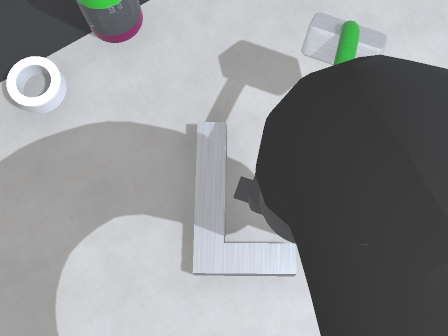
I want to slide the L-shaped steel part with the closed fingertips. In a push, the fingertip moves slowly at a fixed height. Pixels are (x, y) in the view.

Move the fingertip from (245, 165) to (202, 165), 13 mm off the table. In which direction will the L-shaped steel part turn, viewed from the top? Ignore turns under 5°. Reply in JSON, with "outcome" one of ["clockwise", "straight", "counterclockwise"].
{"outcome": "counterclockwise"}
